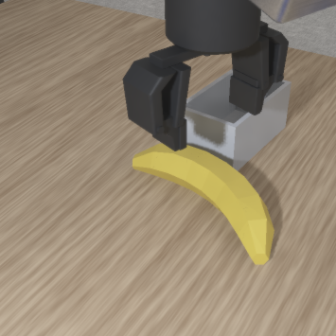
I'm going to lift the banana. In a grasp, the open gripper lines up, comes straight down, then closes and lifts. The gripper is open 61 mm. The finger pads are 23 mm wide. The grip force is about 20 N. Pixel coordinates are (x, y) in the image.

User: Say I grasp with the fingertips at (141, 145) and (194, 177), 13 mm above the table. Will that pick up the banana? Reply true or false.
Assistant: false
